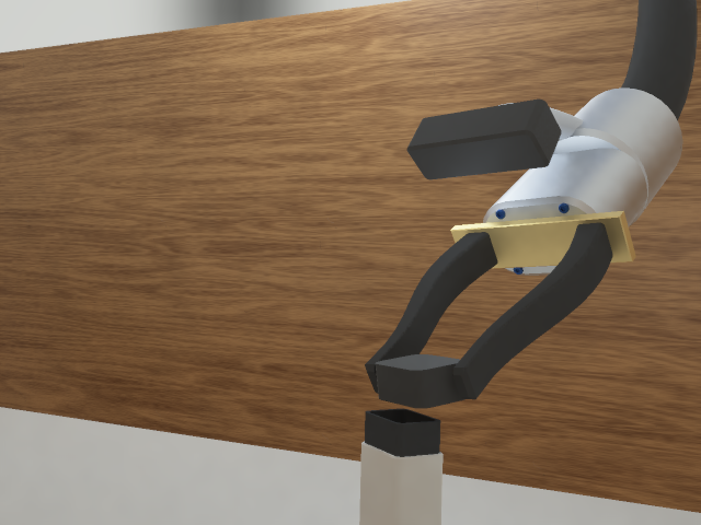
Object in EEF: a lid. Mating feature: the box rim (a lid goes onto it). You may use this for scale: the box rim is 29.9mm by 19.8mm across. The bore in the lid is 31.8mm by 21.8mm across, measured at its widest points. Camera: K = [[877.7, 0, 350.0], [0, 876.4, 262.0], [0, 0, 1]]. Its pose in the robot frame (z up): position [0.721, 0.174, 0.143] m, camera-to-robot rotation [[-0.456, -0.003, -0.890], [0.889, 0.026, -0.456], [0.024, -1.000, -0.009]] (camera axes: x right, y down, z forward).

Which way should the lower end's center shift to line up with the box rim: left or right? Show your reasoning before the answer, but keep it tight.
Lower end at (422, 398), box rim at (402, 415)
Gap along the axis ≈ 7.2 mm
Pushed straight on, it lands at (422, 416)
Its miss has a component of 20.0 px right
Scale that way ≈ 2.53 px/mm
Offset = 20.0 / 2.53 = 7.9 mm
So: left
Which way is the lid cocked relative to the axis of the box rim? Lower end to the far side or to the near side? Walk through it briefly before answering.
If it were straight, the lid would be seen about 81° from end-on
It's seen about 78° from end-on
Its upper end leans 81 - 78 = 3° to the near side, so its lower end points to the far side
So: far side
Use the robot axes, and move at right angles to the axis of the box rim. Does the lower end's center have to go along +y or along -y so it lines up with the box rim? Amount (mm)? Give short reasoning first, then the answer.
Move right ≈ -7.9 mm, along [-0.39, 0.92, 0.00]
Move to the far side ≈ -0.9 mm, along [-0.92, -0.39, 0.00]
y: -7.9 × 0.92 + -0.9 × -0.39 = -6.9 mm
So: -y, 6.9 mm
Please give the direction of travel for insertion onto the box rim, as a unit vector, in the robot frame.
[0.00, 0.00, -1.00]
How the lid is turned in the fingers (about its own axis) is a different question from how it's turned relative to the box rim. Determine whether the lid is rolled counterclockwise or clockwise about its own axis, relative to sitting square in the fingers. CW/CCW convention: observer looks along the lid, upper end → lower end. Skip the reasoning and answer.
clockwise
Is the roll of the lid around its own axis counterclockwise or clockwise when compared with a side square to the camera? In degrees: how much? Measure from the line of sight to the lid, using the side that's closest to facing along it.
counterclockwise, 33°
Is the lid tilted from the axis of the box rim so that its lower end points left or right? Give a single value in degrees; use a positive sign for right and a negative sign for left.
+7
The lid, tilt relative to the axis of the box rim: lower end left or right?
right
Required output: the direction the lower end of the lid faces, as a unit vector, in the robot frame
[-0.09, 0.09, -0.99]
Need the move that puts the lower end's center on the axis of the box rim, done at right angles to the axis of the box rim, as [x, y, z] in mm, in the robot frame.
[3.9, -6.9, 0.0]
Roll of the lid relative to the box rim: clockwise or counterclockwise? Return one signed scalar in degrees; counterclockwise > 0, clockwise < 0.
+3
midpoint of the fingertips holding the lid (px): (415, 384)
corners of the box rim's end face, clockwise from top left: (362, 410), (404, 408), (443, 421), (398, 424)
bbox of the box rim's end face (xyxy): [362, 408, 443, 424]
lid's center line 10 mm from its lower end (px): (420, 373)
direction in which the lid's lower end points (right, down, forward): [0.10, 0.99, 0.05]
